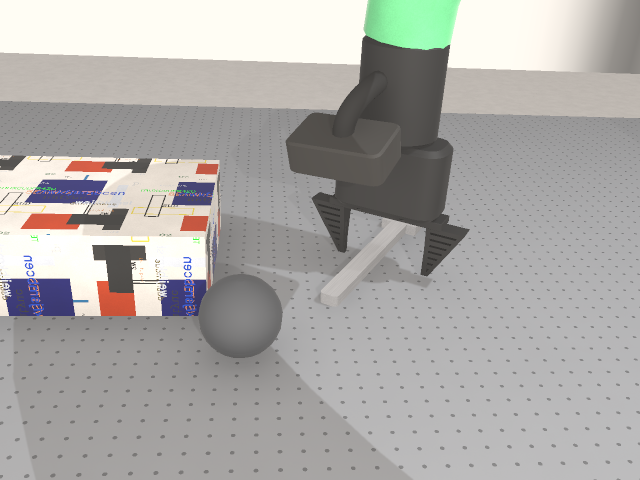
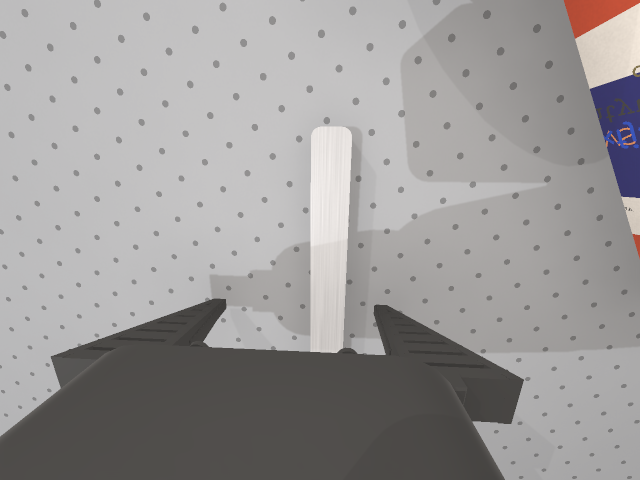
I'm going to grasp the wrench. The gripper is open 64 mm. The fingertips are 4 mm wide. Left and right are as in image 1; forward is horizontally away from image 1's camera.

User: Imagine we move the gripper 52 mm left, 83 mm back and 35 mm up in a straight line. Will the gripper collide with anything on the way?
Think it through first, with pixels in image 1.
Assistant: Path of the gripper's tip: [382, 262] to [317, 273]
Height above the table: 4 mm to 40 mm
Nothing is in the way.
Answer: No.
